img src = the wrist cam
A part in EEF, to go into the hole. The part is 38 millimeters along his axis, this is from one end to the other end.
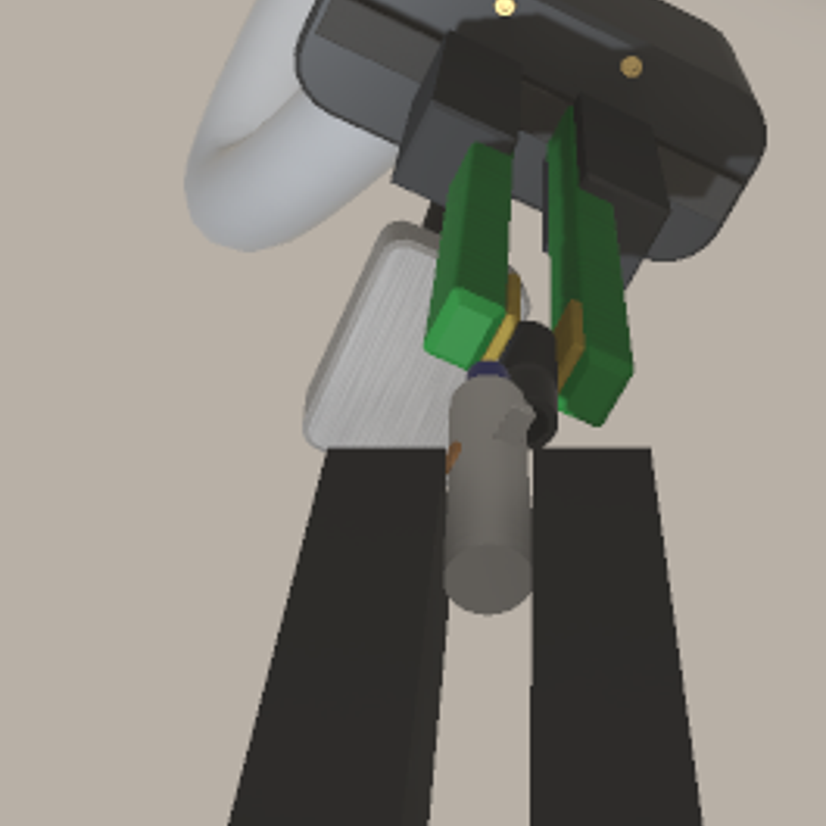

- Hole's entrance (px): (526, 424)
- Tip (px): (487, 377)
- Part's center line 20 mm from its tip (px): (488, 472)
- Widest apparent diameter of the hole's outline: 44 px
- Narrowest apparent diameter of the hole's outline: 38 px
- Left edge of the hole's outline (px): (504, 423)
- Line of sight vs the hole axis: 33°
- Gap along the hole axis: 3.0 mm
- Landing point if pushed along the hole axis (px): (488, 366)

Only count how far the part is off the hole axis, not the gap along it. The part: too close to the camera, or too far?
Too close

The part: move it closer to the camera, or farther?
Farther

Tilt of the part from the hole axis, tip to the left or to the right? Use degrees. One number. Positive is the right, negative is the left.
-3

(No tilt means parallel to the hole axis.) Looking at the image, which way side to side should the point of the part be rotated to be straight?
Right

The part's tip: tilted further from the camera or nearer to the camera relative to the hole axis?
Nearer

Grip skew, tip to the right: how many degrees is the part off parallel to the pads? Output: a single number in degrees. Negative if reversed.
-2
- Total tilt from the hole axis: 5°
